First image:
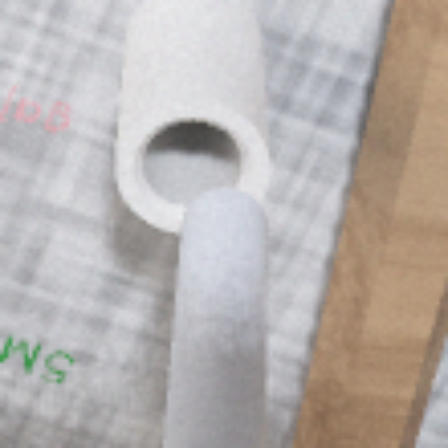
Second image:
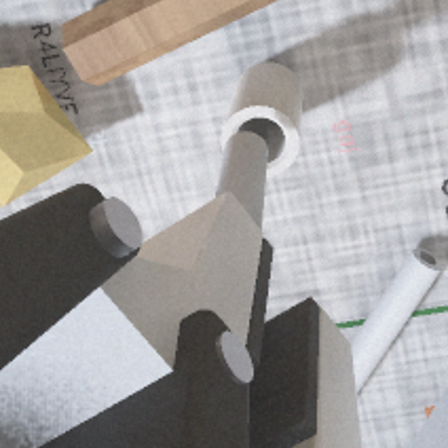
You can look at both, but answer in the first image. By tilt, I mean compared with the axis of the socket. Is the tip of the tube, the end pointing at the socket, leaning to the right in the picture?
Yes
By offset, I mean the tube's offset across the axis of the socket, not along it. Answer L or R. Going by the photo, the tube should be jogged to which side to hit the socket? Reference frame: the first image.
L
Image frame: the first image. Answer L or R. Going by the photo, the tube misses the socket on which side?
R
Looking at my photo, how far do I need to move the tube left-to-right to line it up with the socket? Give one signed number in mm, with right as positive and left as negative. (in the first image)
-2.8 mm
